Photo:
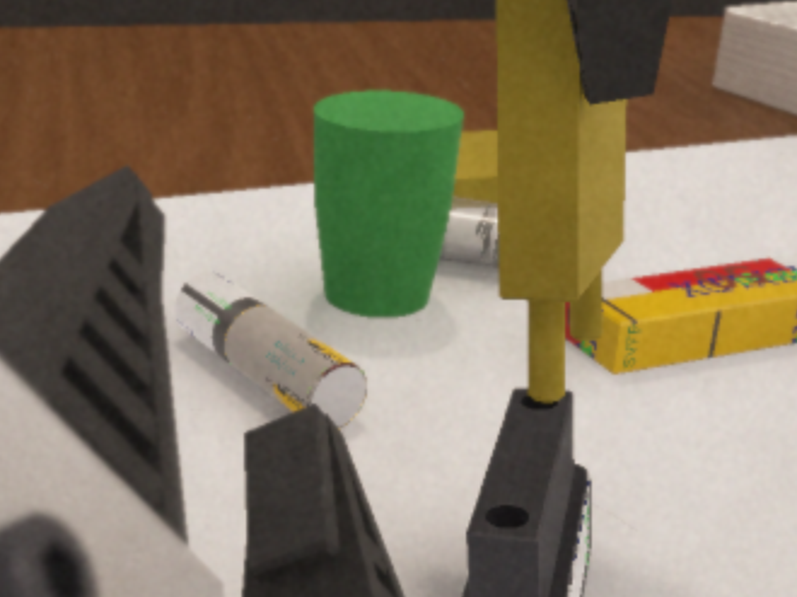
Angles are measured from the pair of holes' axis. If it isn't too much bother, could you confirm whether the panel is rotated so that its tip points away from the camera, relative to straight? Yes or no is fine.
No

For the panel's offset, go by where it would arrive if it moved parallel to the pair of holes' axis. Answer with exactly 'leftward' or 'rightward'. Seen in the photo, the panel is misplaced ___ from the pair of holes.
rightward

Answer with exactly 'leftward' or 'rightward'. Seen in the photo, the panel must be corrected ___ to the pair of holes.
leftward

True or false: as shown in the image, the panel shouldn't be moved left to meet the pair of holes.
False

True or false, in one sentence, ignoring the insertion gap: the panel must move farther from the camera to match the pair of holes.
True, it must move farther from the camera.
